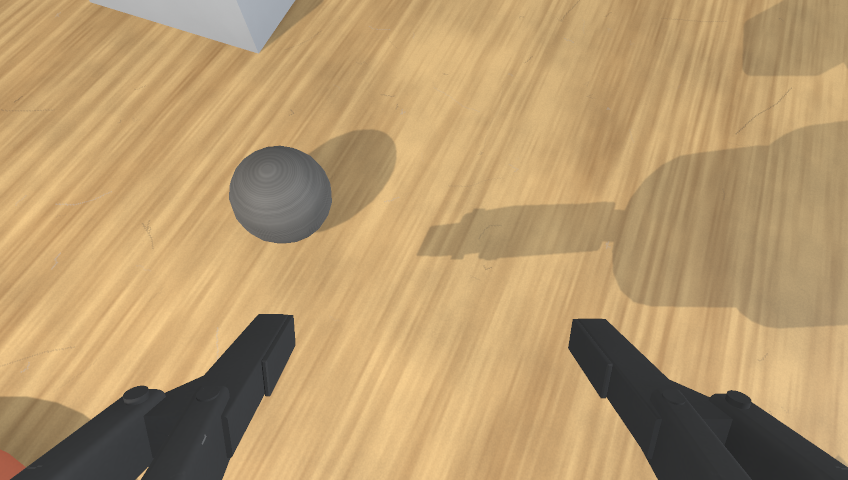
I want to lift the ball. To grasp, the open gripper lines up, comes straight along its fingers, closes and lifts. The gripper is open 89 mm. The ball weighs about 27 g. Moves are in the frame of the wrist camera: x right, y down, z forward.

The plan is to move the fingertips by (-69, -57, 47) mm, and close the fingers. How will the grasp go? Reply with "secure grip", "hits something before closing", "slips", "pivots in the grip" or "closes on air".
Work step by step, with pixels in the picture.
Open fingertips: (170, 176) and (375, 181)
Their height above the table: 32 mm
Way in: clear.
The fingers overlap it by 16 mm from their tips.
Width at the pads: 41 mm
Once gripped, the pads press on it about 15° from head-on.
Weight: about 27 g
Center of mass: (282, 195)
The pads can hold that.
Answer: secure grip

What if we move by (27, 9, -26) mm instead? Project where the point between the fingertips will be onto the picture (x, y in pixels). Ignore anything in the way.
(539, 387)

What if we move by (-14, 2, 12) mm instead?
(393, 329)

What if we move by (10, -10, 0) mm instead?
(464, 300)

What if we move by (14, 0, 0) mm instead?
(477, 331)
